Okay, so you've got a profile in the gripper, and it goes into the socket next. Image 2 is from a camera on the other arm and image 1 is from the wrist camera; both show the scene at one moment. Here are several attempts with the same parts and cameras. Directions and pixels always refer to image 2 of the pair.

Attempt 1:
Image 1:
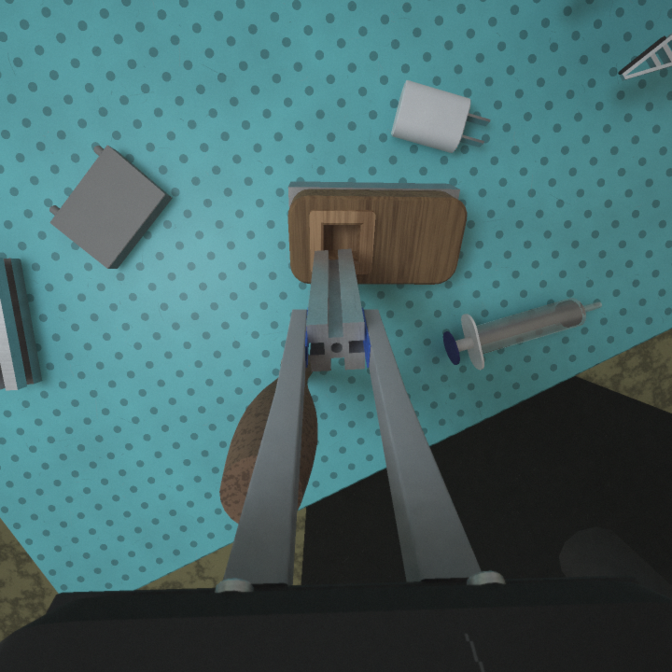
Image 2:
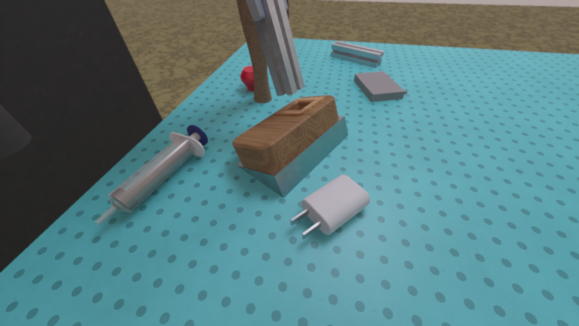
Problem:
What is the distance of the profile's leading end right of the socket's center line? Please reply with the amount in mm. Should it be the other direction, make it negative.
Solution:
-3
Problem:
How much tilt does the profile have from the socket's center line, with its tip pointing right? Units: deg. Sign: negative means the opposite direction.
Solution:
-1
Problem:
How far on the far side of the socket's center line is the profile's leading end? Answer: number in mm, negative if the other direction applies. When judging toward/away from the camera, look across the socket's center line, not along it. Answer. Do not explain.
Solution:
10
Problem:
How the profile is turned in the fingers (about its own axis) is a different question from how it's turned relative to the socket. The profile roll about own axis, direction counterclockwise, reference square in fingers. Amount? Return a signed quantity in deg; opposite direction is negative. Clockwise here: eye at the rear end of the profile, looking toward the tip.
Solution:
4

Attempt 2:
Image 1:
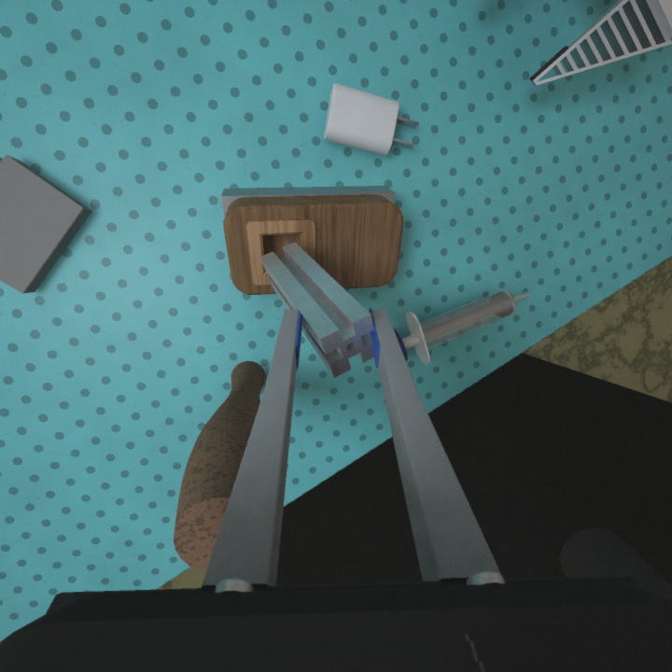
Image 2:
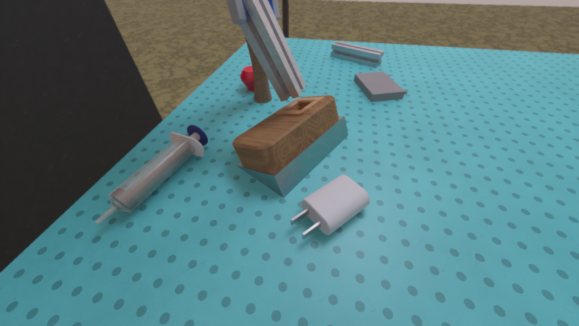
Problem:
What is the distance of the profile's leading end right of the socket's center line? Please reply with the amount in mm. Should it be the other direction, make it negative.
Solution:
-1
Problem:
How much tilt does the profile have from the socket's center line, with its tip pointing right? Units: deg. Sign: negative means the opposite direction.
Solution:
9
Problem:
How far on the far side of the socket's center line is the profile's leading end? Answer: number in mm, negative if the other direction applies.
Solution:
2
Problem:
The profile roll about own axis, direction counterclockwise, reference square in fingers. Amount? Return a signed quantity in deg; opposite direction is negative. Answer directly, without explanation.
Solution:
17

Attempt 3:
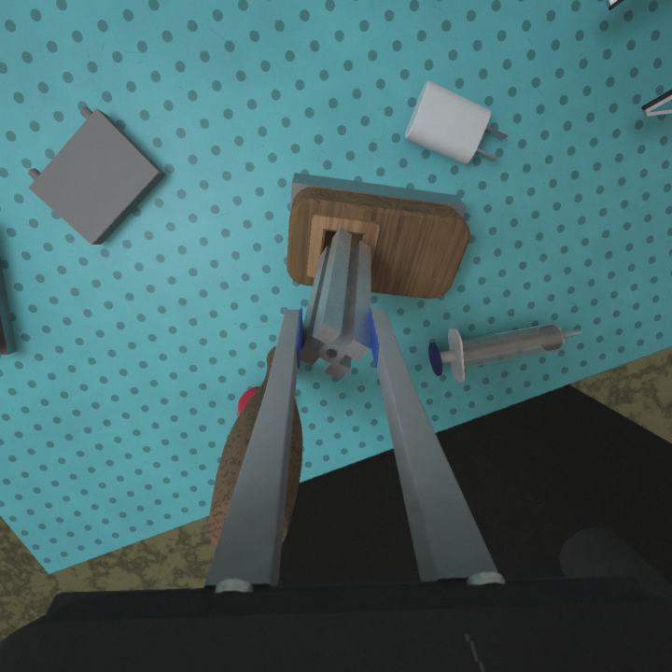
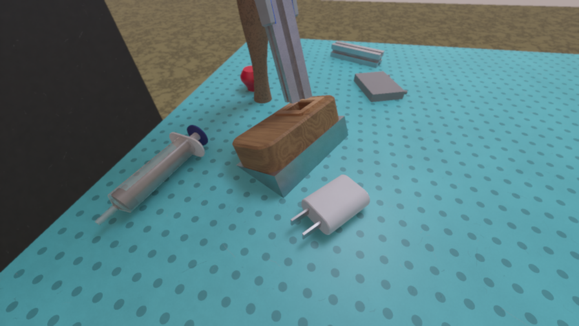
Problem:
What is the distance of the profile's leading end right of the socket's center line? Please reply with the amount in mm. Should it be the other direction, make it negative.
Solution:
1
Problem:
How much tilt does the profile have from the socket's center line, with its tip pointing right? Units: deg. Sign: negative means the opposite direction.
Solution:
-3
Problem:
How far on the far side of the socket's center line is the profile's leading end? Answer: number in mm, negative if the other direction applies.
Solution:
-3
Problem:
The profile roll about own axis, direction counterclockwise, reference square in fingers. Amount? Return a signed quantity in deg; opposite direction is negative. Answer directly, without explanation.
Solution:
-32
